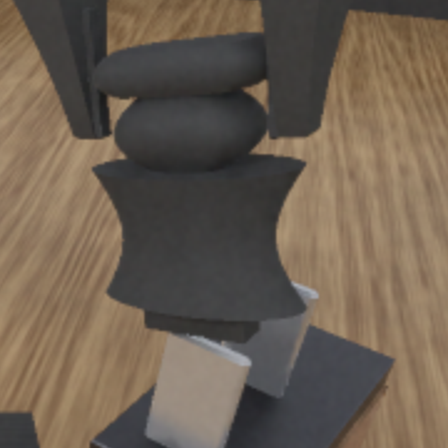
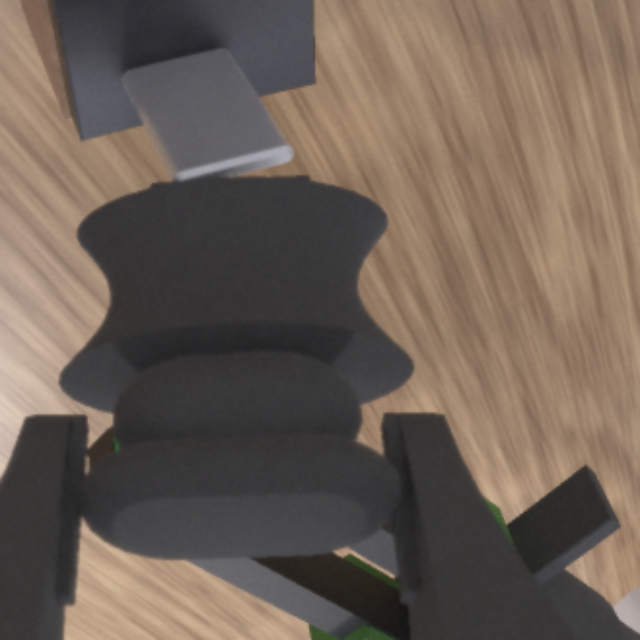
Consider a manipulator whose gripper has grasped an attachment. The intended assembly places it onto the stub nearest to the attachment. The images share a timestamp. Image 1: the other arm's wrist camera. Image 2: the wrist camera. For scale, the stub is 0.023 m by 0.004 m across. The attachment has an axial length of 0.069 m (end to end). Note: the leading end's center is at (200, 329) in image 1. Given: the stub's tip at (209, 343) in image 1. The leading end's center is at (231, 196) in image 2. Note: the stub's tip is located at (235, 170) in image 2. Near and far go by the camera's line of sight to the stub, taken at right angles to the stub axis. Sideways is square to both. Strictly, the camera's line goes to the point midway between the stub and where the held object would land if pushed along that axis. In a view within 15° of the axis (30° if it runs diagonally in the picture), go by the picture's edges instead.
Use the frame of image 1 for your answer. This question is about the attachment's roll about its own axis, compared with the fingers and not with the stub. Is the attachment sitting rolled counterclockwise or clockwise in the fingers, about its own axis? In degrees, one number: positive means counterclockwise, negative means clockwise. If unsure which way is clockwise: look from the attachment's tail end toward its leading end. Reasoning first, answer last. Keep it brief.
Across its leading end, its midline runs from (153, 322) to (252, 337)
Square in the fingers, that would run from (154, 320) to (251, 338)
So it's rolled about 3° counterclockwise
Final answer: 3
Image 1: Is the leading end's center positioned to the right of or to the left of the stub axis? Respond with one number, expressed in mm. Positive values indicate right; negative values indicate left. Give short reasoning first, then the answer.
Leading end at (200, 329), stub at (209, 343)
Gap along the axis ≈ 4.2 mm
Pushed straight on, it lands at (197, 342)
Its miss has a component of 12.2 px left
Scale that way ≈ 4.02 px/mm
Offset = 12.2 / 4.02 = 3.0 mm
Final answer: -3.0
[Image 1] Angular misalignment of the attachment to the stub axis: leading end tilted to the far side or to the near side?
near side
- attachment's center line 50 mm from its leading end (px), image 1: (187, 132)
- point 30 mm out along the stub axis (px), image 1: (237, 240)
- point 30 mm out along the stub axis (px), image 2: (296, 278)
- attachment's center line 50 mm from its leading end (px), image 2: (237, 416)
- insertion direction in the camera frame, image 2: [-0.29, -0.75, 0.60]
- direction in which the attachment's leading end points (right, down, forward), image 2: [0.01, -0.79, 0.61]
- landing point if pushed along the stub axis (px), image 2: (223, 183)
